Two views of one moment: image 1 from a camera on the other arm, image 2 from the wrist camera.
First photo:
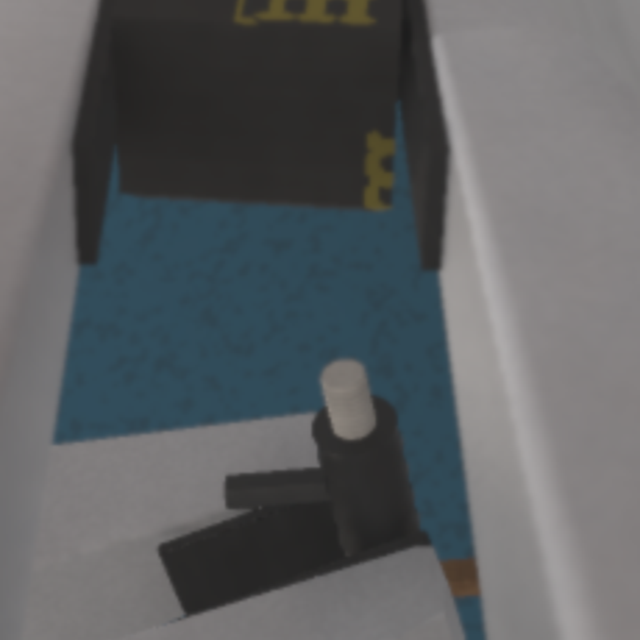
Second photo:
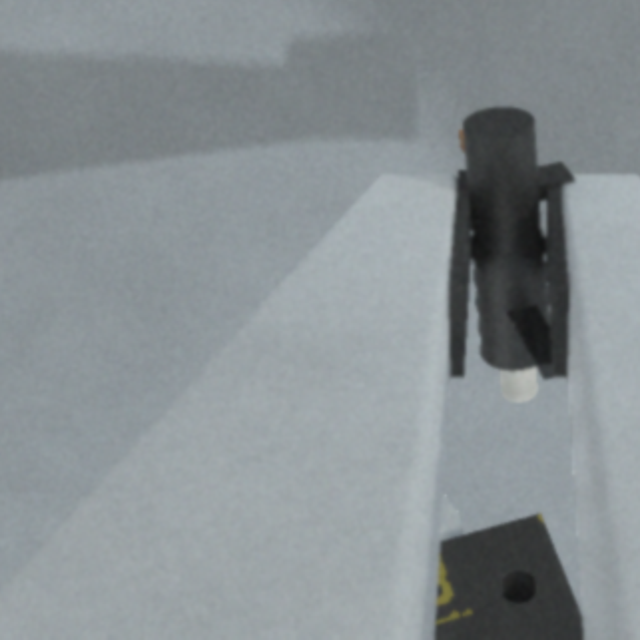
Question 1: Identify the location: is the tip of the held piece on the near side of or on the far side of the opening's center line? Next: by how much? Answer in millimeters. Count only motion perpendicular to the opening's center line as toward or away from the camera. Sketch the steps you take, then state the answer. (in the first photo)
The first photo: tip at [342, 373], opening at [271, 118]
The second photo: tip at [519, 391], opening at [518, 586]
Let g be the gap along the axis, d the offset away from the first photo's camera, and s the offset to the right in the first photo
s ≈ 6.4 mm
In the first photo it looks 22.1 mm out along the axis: 0.84 g - 0.55 d + 0.02 s = 22.1
In the second photo it looks -0.1 mm across the axis (right is positive): 0.96 d - 0.28 s = -0.1
Solving: g = 27.3 mm, d = 1.8 mm
So: Far side, 1.8 mm
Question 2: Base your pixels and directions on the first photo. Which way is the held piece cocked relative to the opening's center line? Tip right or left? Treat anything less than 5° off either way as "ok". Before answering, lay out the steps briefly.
Tip at [342, 373]
20 mm back along its center line: [381, 539]
If it were straight, that would be at [336, 539]
The difference has a component of 44.7 px right
At about 10.84 px/mm, that's 44.7 / 10.84 = 4.1 mm
Its back end leans asin(4.1 / 20) = 12° that way, so its tip points left
So: Left
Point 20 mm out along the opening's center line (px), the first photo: [269, 318]
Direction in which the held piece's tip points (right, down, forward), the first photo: [-0.21, -0.86, -0.47]
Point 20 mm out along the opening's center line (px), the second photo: [519, 484]
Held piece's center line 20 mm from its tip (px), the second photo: [507, 234]
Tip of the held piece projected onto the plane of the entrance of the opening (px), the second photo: [518, 537]
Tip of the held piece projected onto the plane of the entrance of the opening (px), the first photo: [352, 109]
